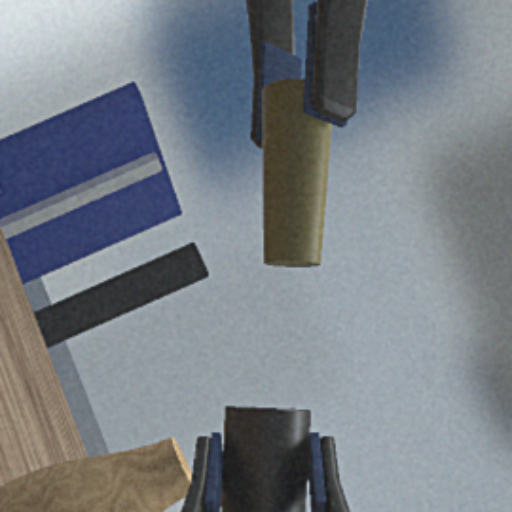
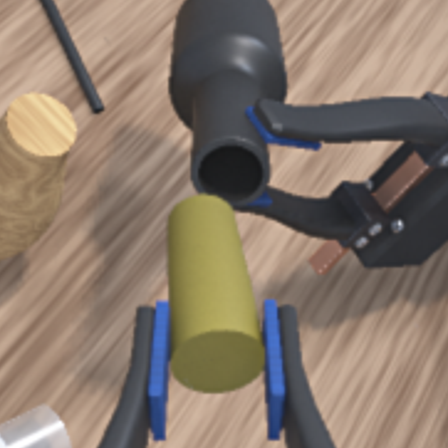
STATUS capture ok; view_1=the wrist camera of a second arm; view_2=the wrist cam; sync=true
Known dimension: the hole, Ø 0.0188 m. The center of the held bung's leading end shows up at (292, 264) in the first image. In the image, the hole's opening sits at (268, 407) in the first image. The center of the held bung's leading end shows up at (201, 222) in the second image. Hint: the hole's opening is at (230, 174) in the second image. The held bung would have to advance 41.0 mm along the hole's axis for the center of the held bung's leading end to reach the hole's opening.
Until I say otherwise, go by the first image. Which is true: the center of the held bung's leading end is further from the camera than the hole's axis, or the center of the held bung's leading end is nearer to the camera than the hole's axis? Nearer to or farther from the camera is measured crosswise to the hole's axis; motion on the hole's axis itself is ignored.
Further
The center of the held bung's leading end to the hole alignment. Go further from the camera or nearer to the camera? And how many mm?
Nearer, 12.8 mm
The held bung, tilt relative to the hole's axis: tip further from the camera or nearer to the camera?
Further
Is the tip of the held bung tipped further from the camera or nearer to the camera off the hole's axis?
Further
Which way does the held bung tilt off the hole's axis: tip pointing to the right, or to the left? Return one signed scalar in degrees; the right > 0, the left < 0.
+1
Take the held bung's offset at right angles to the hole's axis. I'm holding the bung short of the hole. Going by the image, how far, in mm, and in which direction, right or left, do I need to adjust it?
4.7 mm, left
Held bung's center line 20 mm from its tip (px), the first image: (294, 189)
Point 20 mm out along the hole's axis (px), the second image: (231, 212)
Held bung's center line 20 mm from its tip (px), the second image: (208, 279)
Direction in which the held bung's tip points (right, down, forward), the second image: [-0.11, -0.71, 0.70]
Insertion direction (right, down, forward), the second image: [-0.02, -0.65, 0.76]
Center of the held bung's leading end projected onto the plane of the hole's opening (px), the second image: (203, 138)
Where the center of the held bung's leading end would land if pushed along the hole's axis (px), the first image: (284, 408)
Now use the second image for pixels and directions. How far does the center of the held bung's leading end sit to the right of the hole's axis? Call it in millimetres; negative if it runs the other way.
-7.7
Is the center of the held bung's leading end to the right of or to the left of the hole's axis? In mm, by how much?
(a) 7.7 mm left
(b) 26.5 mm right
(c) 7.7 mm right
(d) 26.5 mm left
a
